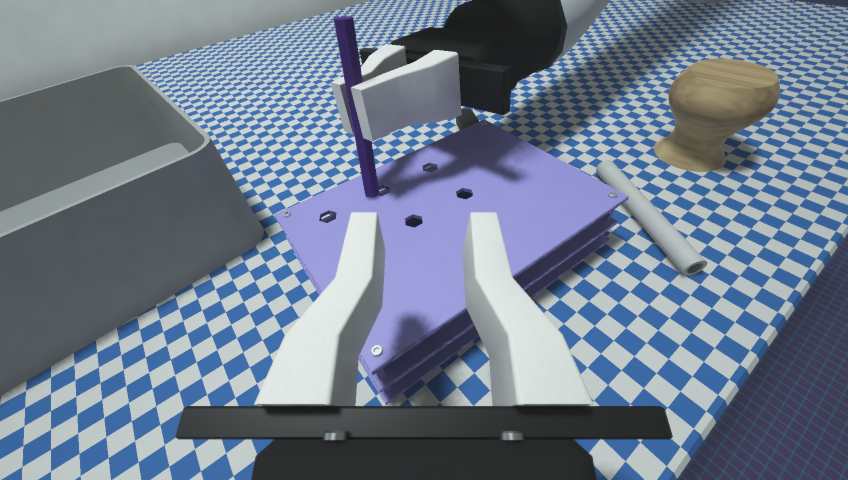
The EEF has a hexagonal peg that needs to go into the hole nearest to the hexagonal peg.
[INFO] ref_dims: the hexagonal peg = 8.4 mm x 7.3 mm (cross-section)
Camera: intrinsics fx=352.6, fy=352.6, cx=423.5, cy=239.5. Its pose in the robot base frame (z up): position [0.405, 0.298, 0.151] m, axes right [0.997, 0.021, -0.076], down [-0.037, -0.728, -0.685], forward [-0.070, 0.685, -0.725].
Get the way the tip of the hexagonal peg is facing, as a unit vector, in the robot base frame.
[-0.03, -0.11, -0.99]
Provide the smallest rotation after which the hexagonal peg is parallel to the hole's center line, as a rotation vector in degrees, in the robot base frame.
[6, -2, 0]
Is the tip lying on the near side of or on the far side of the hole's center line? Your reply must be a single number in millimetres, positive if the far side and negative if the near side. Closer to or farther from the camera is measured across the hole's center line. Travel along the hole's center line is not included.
-2
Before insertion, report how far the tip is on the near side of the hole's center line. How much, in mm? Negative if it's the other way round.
2
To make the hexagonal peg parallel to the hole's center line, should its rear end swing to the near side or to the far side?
near side
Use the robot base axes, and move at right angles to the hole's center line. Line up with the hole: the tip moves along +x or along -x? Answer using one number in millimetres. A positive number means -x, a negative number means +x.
-5
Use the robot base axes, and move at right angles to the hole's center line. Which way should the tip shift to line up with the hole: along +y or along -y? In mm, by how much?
4 mm +y
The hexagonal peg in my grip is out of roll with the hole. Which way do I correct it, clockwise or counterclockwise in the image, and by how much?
Clockwise, by 11°.
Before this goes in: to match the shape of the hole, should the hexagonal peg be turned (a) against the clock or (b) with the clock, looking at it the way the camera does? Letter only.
b
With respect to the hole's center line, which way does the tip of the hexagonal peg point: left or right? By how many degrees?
3 degrees left
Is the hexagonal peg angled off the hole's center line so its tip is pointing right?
no
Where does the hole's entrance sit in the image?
(382,190)
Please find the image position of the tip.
(372,193)
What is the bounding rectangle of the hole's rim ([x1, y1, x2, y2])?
[374, 185, 389, 195]
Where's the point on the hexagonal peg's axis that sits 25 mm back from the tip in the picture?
(364,149)
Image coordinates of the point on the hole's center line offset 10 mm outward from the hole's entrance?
(378,175)
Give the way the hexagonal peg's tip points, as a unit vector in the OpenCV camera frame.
[0.04, 0.76, 0.65]
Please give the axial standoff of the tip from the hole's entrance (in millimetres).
1
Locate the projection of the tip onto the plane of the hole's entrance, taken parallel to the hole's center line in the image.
(372,195)
